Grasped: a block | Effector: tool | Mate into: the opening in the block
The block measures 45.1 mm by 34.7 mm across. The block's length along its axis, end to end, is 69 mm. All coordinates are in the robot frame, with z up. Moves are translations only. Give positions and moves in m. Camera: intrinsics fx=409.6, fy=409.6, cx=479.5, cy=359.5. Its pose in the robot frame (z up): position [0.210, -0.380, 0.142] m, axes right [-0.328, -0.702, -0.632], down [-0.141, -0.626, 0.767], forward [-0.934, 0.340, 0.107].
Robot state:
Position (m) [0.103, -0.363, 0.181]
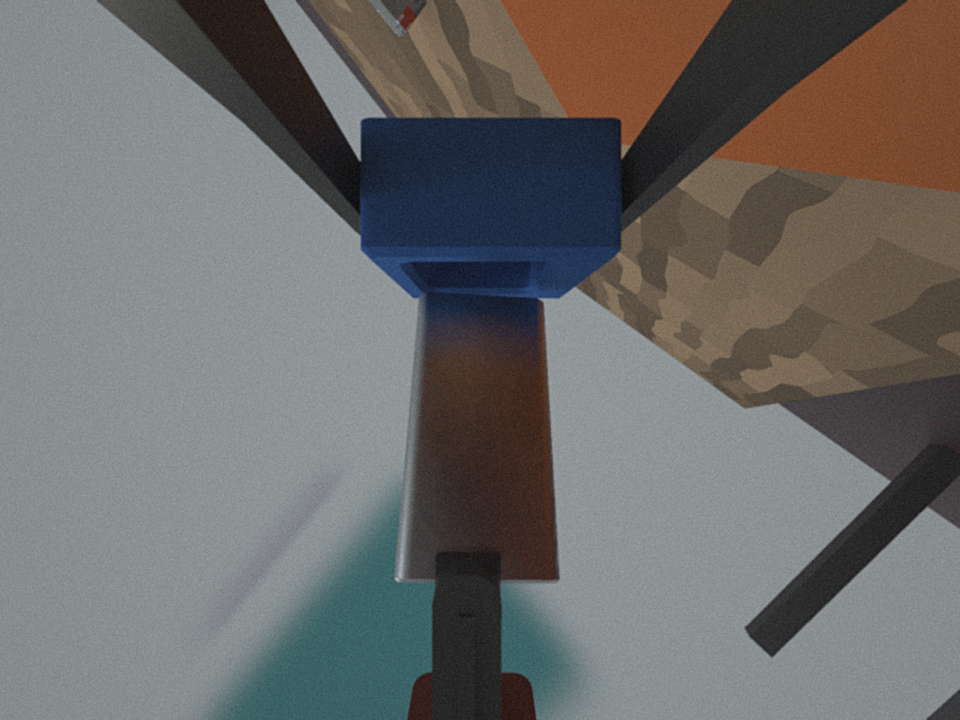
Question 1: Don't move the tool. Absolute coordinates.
[0.103, -0.363, 0.181]
